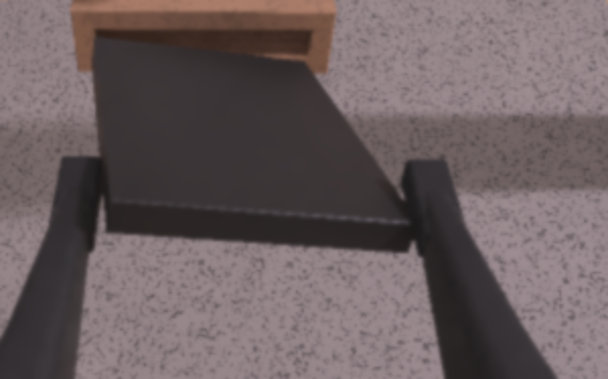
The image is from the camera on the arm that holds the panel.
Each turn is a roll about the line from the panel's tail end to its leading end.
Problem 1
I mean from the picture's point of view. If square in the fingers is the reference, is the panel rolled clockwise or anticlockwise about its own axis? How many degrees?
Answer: Clockwise, 10°

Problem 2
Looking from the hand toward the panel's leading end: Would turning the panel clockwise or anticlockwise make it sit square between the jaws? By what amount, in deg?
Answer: Anticlockwise, 10°

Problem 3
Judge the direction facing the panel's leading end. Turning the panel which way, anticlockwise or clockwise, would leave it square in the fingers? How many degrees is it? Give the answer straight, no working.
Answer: Clockwise, 10°

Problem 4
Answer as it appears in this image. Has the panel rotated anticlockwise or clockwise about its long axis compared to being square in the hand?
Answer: Clockwise
